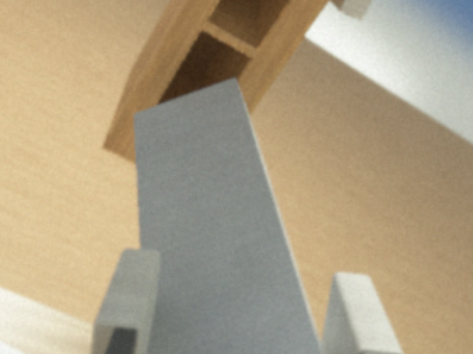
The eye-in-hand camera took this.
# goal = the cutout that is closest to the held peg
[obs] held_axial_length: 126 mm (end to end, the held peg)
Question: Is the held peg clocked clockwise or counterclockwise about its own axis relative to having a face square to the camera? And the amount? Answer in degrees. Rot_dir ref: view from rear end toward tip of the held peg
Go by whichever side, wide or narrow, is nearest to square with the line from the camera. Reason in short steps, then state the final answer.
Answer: Across its tip, its midline runs from [144, 128] to [238, 94]
Square to the camera, that would run from [141, 120] to [240, 102]
So it's rolled about 11° counterclockwise
Answer: Counterclockwise, 11°
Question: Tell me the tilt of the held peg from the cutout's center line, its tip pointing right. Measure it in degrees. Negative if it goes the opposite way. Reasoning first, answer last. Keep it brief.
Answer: Tip at [191, 111]
50 mm back along its center line: [208, 205]
If it were straight, that would be at [173, 205]
The difference has a component of 34.4 px right
At about 3.93 px/mm, that's 34.4 / 3.93 = 8.8 mm
Its rear end leans asin(8.8 / 50) = 10° that way, so its tip points left
Answer: -10
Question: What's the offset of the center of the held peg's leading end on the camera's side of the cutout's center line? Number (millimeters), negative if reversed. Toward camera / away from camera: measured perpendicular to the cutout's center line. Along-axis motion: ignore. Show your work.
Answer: Tip at [191, 111], cutout at [197, 91]
Gap along the axis ≈ 9.0 mm
Pushed straight in, it lands at [194, 97]
Its miss has a component of 6.8 px away from the camera
Scale that way ≈ 2.75 px/mm
Offset = 6.8 / 2.75 = 2.5 mm
Answer: -2.5
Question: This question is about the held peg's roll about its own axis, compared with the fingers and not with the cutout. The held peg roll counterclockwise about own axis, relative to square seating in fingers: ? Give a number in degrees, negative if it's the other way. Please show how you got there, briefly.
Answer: Across its tip, its midline runs from [144, 128] to [238, 94]
Square in the fingers, that would run from [140, 109] to [240, 113]
So it's rolled about 25° counterclockwise
Answer: 25
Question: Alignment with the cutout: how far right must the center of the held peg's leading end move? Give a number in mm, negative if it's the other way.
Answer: 0.6
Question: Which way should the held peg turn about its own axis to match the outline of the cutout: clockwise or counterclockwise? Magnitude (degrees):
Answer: Counterclockwise, 41°
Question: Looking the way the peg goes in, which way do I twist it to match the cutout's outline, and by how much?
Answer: Counterclockwise, 41°
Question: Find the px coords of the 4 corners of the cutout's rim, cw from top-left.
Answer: [201, 30], [251, 58], [192, 146], [145, 122]
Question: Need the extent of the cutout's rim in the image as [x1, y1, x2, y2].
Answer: [145, 30, 251, 146]
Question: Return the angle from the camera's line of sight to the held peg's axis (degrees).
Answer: 29°
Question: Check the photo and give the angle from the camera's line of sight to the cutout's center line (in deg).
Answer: 28°
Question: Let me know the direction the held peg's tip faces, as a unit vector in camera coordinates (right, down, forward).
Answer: [-0.16, -0.55, 0.82]
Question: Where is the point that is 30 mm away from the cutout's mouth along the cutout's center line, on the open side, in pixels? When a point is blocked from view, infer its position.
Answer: [188, 139]
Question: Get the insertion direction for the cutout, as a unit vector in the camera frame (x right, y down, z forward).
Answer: [0.02, -0.55, 0.83]
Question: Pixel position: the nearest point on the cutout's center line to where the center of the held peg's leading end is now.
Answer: [194, 104]
